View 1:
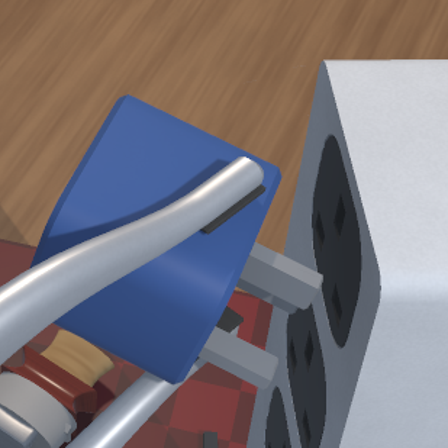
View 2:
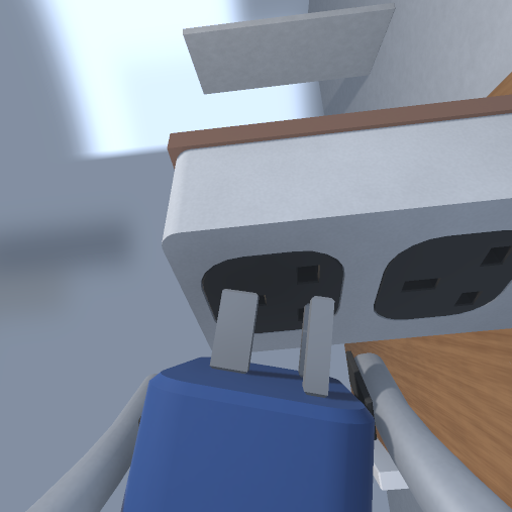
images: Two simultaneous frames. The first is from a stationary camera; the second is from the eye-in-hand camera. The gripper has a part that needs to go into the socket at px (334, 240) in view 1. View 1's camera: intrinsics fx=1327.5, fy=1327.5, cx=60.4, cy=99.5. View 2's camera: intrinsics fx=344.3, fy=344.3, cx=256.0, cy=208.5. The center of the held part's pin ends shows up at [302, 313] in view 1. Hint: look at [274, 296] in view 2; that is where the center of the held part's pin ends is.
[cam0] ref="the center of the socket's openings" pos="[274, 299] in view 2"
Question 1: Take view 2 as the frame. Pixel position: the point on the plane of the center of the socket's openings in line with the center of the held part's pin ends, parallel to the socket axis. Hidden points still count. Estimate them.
[270, 258]
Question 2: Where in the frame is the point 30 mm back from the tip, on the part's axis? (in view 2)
[255, 450]
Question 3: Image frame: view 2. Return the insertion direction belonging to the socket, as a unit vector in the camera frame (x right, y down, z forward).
[-0.05, -0.72, 0.69]
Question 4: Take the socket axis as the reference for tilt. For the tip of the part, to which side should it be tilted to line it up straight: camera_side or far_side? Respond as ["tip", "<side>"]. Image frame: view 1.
["tip", "far_side"]
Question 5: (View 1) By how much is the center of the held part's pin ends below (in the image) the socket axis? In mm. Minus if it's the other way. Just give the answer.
16
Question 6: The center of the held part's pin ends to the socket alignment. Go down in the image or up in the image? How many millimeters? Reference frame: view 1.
up, 16 mm
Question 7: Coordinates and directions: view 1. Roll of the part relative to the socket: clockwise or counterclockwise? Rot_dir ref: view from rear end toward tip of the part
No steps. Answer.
clockwise
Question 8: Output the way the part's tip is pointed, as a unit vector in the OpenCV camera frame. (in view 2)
[0.14, -0.94, 0.31]
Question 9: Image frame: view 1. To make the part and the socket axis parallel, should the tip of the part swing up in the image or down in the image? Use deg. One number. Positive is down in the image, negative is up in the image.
-27
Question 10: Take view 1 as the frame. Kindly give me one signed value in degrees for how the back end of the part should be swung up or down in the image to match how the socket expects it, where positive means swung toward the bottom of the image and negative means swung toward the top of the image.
+27°
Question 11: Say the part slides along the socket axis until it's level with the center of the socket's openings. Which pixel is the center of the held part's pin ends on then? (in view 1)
[351, 312]
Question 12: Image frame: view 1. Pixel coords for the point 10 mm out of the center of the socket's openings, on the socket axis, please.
[290, 240]
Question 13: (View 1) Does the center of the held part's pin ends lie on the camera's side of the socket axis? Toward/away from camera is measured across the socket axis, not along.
yes
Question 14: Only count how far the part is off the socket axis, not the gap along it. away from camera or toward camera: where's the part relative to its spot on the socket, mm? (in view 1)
toward camera, 13 mm
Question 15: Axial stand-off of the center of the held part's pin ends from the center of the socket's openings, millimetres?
10 mm
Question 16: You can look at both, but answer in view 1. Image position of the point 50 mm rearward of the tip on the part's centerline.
[92, 208]
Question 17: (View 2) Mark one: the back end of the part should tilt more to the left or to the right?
right
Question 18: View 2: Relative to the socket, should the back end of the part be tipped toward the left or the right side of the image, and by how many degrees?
Toward the right side, 13 degrees
